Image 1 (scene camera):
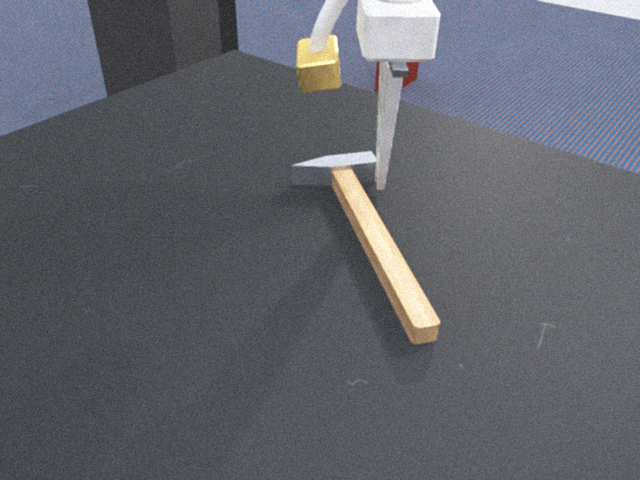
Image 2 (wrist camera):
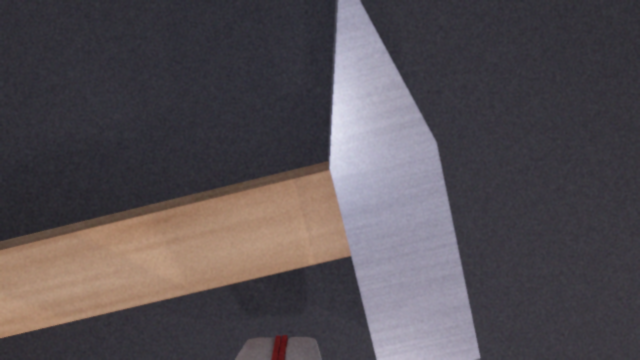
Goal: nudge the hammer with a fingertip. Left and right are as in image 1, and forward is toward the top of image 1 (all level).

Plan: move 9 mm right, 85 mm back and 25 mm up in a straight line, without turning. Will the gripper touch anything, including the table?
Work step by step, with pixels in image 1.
Path of the gripper's tip: [379, 185] to [403, 215]
Height above the table: 7 mm to 33 mm
Nothing is in the way.
Answer: No
